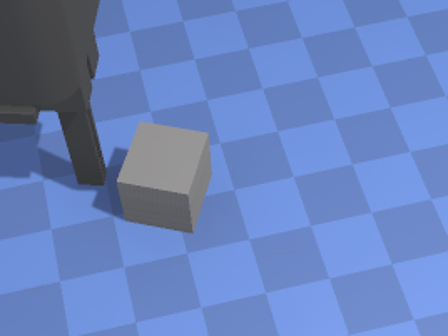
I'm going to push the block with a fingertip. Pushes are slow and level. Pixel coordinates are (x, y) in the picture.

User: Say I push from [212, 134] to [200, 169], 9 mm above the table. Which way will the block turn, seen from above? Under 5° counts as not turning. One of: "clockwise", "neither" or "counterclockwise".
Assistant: clockwise
